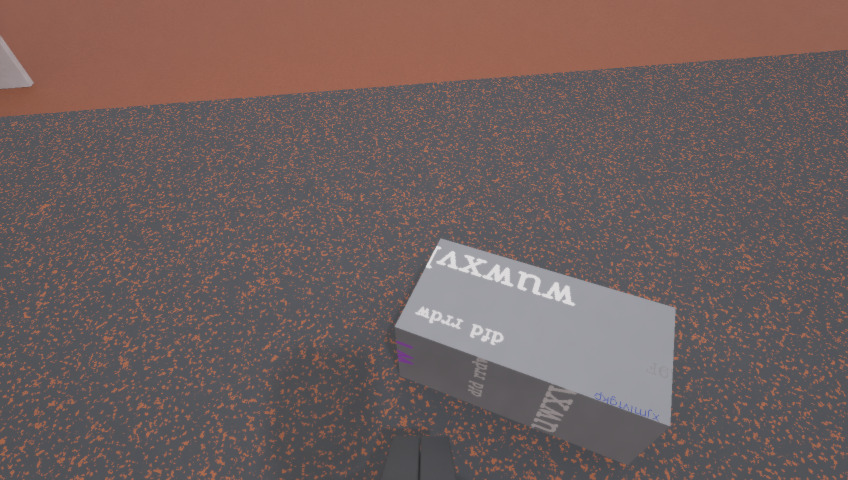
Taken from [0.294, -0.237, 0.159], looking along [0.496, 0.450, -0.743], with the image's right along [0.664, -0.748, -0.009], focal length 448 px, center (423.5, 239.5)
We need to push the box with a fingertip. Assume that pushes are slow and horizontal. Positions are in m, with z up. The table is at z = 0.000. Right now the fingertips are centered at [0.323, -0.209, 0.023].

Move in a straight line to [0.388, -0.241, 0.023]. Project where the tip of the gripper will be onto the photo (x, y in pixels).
[626, 363]

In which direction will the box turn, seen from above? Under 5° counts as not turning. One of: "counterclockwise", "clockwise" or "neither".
counterclockwise
